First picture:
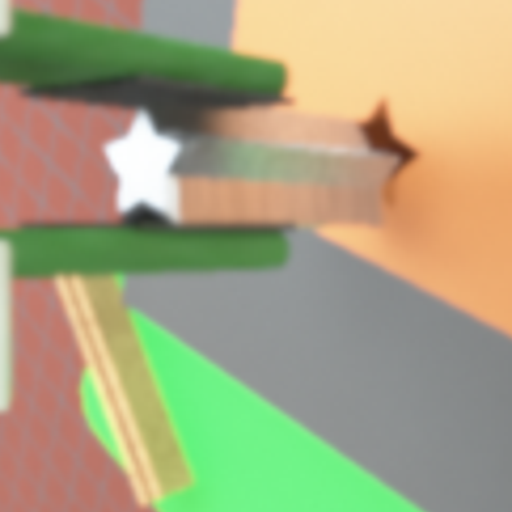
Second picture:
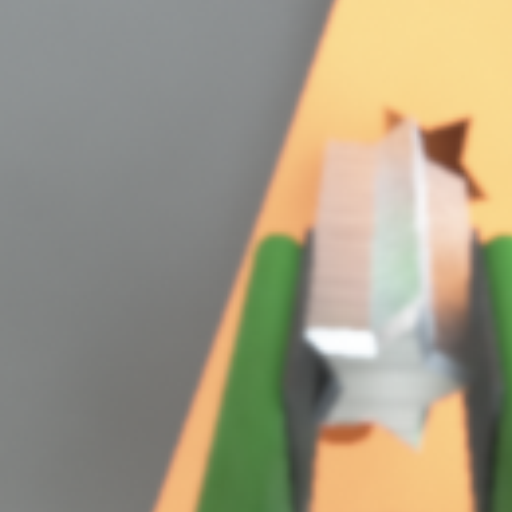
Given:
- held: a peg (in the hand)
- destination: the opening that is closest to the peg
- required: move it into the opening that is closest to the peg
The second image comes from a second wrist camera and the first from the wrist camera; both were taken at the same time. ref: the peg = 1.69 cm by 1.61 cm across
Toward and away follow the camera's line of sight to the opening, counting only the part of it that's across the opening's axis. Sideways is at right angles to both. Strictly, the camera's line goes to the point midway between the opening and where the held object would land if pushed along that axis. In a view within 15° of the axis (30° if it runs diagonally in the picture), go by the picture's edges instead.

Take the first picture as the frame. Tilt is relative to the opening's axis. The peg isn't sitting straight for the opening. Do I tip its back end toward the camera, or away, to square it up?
Away
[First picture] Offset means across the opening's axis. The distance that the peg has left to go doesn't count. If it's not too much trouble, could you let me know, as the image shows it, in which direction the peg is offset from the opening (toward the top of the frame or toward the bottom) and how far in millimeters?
Toward the bottom of the frame, 3 mm
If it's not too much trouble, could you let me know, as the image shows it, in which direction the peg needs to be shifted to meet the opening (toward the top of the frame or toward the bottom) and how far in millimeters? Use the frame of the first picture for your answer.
Toward the top of the frame, 3 mm
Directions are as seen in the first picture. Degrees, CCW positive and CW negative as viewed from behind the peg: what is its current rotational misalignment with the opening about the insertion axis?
21°
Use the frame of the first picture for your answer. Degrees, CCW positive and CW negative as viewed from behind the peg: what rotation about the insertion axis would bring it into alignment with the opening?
-21°
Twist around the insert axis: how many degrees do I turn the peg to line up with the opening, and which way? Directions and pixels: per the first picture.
21°, clockwise
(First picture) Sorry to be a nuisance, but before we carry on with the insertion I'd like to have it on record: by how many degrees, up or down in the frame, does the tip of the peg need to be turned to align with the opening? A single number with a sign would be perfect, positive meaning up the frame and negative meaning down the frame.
+10°
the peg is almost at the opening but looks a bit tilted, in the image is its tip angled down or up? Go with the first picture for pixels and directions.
its tip is angled down.
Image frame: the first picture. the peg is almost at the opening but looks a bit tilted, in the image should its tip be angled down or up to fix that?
its tip should be angled up.
